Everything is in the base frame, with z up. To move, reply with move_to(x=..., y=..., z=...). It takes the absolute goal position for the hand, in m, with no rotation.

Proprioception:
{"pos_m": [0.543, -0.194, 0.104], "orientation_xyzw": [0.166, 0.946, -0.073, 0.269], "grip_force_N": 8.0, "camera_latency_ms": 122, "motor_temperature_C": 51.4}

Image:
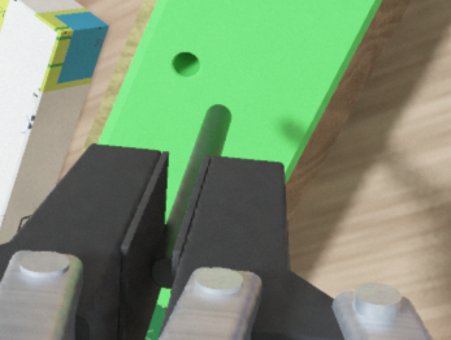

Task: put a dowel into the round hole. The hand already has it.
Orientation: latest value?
[0.166, 0.946, -0.073, 0.269]
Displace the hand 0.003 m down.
move_to(x=0.543, y=-0.194, z=0.101)
